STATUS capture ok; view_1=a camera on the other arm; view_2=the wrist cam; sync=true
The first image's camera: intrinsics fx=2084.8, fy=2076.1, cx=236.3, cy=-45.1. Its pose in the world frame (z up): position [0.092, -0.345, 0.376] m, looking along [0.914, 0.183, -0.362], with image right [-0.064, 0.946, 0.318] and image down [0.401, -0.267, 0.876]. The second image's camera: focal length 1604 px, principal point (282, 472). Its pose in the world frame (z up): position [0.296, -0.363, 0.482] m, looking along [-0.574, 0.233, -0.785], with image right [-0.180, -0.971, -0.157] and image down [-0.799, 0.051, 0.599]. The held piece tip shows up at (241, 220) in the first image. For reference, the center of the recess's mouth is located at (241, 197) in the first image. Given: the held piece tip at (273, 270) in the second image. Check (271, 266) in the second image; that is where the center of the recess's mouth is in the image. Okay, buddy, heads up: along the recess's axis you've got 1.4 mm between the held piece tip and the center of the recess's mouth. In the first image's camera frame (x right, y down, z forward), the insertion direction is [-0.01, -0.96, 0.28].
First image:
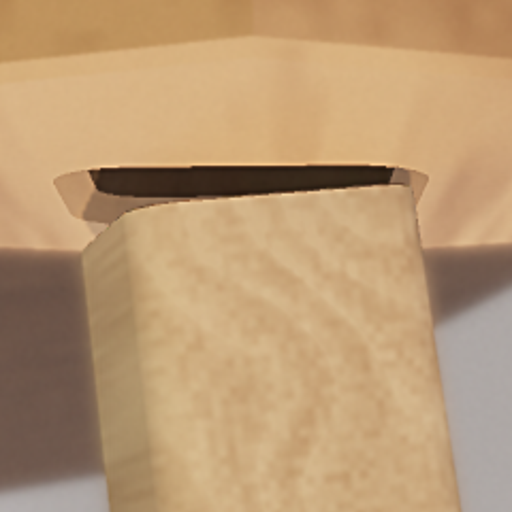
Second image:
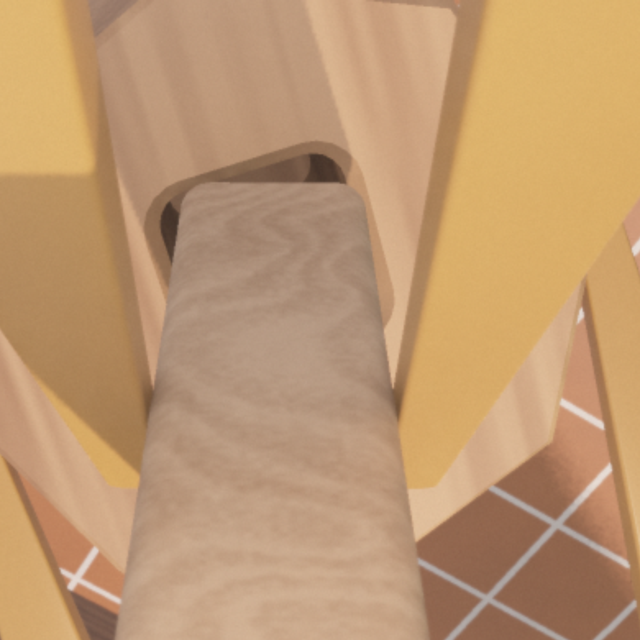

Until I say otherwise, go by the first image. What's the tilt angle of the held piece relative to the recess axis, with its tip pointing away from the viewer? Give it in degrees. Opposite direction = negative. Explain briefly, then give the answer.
If it were straight, the held piece would be seen about 81° from end-on
It's seen about 81° from end-on
Its tail end leans 81 - 81 = 0°
Answer: 0

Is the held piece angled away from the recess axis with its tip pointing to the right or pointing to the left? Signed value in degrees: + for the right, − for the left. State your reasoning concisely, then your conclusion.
Tip at (241, 220)
10 mm back along its center line: (262, 379)
If it were straight, that would be at (242, 380)
The difference has a component of 19.5 px to the right
At about 16.18 px/mm, that's 19.5 / 16.18 = 1.2 mm
Its tail end leans asin(1.2 / 10) = 7° that way, so its tip points to the left
Answer: -7

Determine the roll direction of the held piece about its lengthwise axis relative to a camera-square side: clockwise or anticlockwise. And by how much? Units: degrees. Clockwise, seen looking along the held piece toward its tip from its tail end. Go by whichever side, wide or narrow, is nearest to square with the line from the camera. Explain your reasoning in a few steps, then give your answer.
Across its tip, its midline runs from (99, 232) to (377, 208)
Square to the camera, that would run from (97, 239) to (385, 201)
So it's rolled about 17° clockwise
Answer: 17 degrees clockwise

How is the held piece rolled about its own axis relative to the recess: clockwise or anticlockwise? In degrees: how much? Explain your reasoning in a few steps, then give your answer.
Across its tip, its midline runs from (99, 232) to (377, 208)
Matched to the recess, that would run from (97, 239) to (385, 201)
So it's rolled about 16° clockwise
Answer: 16 degrees clockwise

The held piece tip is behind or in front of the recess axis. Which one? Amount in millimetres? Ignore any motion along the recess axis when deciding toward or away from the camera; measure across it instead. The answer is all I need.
0.1 mm behind
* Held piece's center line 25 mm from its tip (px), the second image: (273, 375)
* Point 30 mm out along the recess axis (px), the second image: (311, 383)
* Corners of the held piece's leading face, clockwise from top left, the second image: (179, 182), (367, 182), (361, 353), (184, 353)
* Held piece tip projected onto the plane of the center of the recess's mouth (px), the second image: (271, 265)
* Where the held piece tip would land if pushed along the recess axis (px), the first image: (241, 198)
